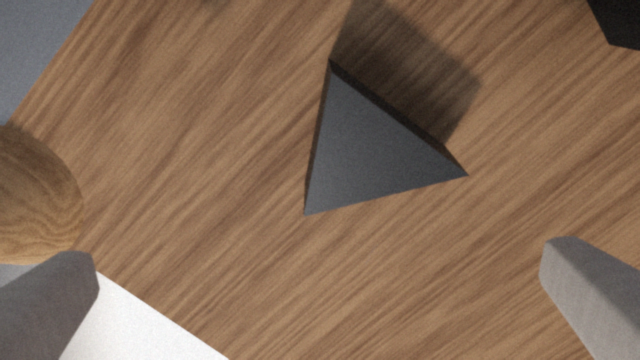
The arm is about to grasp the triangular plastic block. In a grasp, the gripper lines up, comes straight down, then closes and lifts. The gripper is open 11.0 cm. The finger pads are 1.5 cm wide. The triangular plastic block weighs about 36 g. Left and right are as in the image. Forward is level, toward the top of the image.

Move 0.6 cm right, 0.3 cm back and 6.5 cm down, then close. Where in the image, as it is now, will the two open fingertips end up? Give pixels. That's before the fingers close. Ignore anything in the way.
(187, 179) and (477, 171)

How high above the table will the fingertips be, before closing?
1.0 cm

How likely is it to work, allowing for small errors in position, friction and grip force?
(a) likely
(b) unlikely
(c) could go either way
c

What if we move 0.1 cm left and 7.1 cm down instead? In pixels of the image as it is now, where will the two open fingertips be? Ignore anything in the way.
(172, 167) and (455, 159)

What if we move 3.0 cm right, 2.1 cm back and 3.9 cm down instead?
(245, 258) and (564, 248)

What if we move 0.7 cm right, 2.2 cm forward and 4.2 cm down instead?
(164, 135) and (516, 125)
